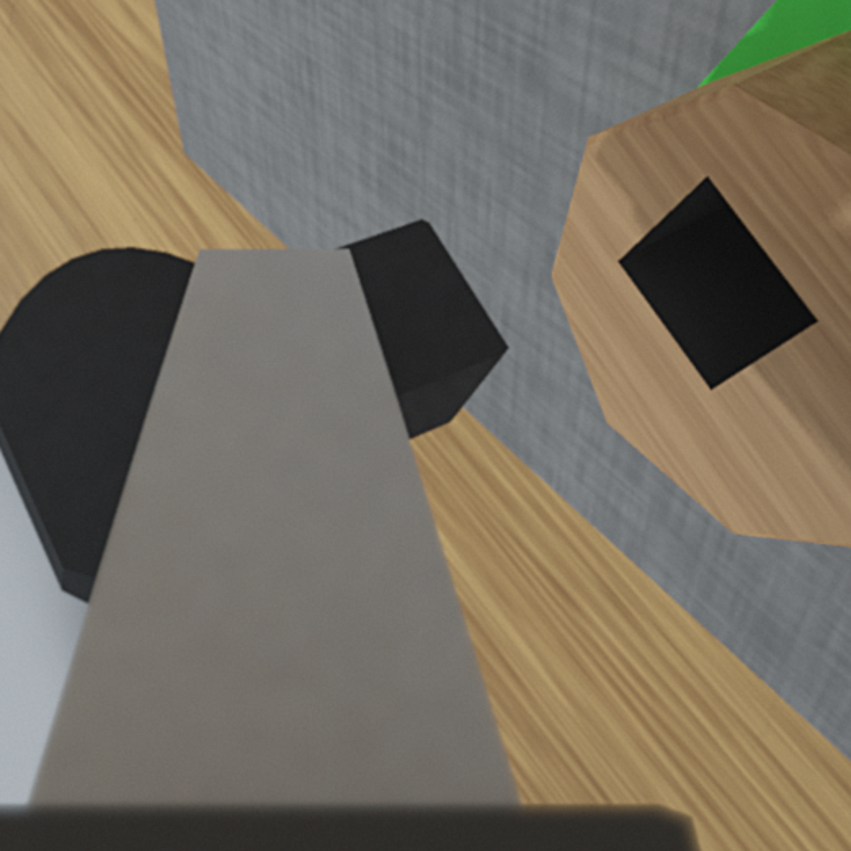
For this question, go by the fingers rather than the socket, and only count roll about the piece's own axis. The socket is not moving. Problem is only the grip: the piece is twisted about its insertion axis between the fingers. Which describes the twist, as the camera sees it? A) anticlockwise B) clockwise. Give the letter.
B

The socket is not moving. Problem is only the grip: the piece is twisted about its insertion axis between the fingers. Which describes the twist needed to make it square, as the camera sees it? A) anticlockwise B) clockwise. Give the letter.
A

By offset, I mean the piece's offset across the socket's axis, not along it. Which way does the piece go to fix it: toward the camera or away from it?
Toward the camera, 5 mm.

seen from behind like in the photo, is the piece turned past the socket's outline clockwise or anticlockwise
anticlockwise

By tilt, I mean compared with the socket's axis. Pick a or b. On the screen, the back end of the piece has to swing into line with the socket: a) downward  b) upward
a

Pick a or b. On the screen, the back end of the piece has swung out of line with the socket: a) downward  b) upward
b

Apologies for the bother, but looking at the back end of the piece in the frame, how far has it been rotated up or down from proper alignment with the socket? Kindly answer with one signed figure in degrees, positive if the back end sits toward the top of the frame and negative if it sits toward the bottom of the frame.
+5°

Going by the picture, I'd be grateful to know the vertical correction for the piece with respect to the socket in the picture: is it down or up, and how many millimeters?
Down, 9 mm

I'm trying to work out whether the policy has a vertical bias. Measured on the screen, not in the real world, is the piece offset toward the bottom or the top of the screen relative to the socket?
Top

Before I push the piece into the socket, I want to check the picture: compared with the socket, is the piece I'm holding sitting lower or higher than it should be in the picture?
higher
